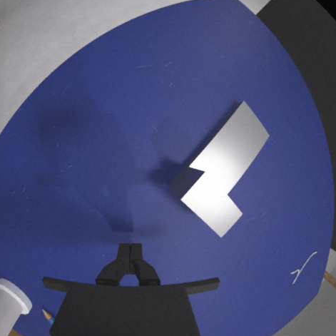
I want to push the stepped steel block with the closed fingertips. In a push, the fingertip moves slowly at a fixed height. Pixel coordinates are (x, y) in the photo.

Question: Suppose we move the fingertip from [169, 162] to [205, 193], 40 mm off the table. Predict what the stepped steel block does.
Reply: It slides, and turns counterclockwise by about 20° (seen from above).
